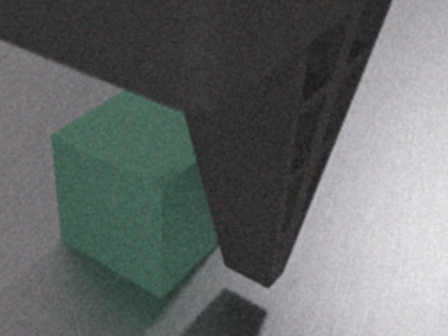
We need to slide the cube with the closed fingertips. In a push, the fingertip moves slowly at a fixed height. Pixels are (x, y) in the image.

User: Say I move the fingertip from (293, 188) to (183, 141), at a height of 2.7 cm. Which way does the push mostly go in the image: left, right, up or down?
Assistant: left

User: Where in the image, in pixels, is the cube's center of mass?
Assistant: (148, 183)

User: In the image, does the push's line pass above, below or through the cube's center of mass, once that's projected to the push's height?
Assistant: Above it

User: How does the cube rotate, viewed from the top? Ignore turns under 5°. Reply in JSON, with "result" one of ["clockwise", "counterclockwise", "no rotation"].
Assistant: {"result": "counterclockwise"}
